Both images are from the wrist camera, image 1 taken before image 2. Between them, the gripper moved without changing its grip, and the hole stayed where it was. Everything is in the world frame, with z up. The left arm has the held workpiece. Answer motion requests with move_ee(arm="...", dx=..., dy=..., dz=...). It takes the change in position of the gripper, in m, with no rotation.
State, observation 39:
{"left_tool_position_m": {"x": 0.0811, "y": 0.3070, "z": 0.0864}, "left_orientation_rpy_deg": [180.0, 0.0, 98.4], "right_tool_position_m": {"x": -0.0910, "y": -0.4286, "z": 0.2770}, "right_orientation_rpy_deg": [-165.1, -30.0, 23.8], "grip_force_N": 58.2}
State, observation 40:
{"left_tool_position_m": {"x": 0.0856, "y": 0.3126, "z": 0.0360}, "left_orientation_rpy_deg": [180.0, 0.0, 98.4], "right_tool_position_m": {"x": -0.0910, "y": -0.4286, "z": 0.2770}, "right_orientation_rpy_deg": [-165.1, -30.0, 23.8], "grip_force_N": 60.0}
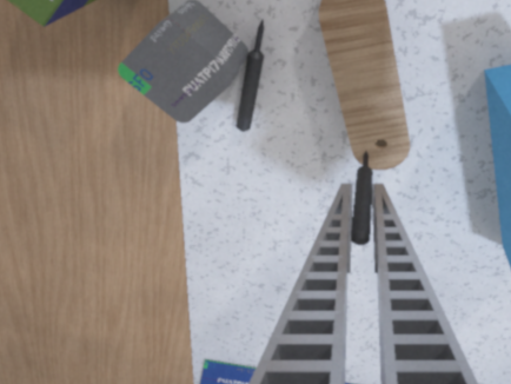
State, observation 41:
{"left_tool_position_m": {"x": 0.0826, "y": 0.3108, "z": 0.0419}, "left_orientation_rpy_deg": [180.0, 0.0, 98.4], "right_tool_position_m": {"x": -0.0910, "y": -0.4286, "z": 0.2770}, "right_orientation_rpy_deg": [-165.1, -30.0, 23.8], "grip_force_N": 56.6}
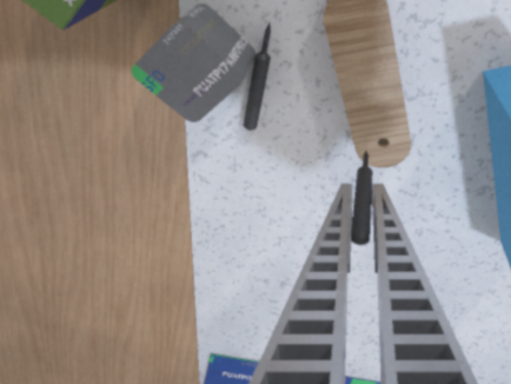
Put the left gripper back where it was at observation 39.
move_ee(arm="left", dx=-0.0015, dy=-0.0038, dz=0.0445)
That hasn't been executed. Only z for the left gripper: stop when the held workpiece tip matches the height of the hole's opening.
move_ee(arm="left", dx=0.0000, dy=0.0000, dz=-0.0061)
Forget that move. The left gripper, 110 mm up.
move_ee(arm="left", dx=0.0000, dy=0.0000, dz=0.1100)
